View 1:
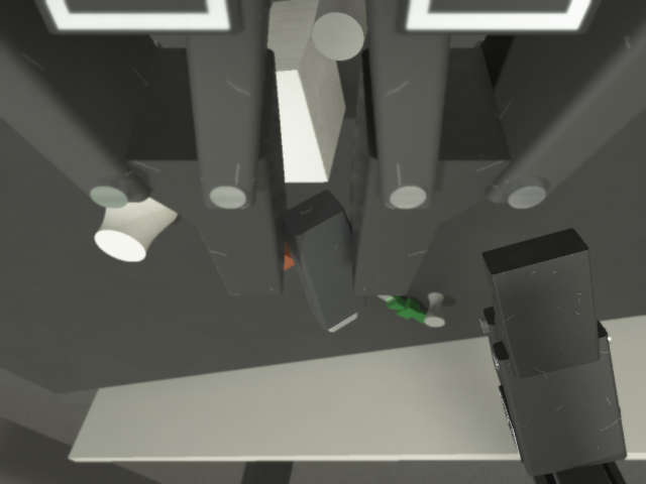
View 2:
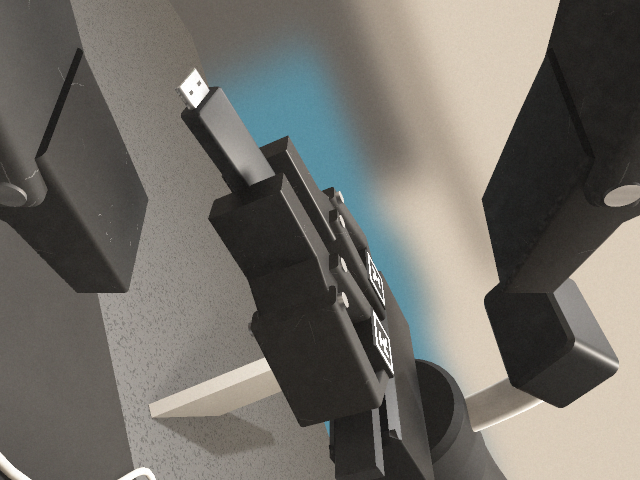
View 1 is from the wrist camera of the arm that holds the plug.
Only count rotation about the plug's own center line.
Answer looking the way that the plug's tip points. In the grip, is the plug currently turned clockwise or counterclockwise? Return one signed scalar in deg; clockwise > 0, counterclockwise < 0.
-30
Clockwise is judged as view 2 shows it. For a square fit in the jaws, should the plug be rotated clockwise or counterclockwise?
counterclockwise
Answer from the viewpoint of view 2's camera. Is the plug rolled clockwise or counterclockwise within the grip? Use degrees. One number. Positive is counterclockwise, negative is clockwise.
-30
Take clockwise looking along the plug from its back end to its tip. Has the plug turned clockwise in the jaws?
no
